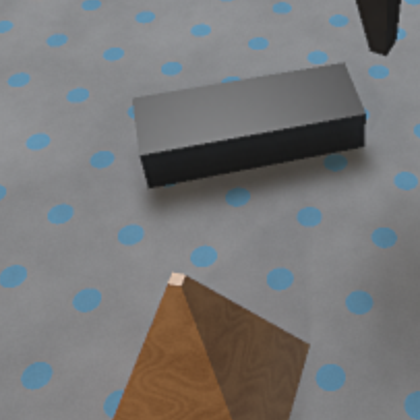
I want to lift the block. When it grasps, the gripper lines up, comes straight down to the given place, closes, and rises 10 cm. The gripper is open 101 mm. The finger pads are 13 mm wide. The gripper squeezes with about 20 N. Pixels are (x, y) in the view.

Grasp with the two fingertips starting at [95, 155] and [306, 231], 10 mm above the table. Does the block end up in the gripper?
No.
